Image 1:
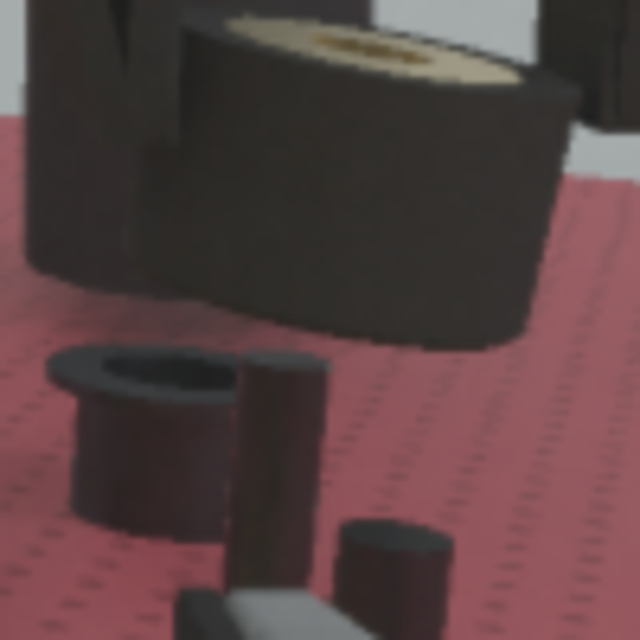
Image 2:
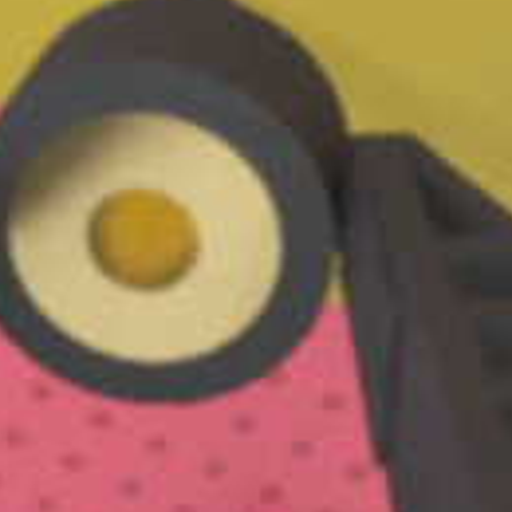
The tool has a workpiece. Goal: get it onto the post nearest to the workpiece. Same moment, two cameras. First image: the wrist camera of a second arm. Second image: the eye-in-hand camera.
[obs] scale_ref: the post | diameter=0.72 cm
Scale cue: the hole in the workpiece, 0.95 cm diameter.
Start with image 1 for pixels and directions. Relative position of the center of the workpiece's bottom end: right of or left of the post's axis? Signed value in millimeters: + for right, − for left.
+2.0
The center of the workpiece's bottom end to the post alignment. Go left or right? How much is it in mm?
Left, 2.0 mm
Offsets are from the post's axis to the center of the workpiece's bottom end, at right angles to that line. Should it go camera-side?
No.
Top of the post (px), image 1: (285, 358)
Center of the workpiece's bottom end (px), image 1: (318, 291)
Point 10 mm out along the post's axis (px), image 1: (296, 238)
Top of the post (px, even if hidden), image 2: (182, 183)
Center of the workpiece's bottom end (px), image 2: (181, 150)
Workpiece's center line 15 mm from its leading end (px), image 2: (152, 218)
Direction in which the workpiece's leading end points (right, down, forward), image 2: [0.19, -0.21, 0.96]
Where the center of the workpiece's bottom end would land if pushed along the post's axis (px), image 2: (185, 118)
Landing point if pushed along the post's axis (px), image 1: (310, 379)
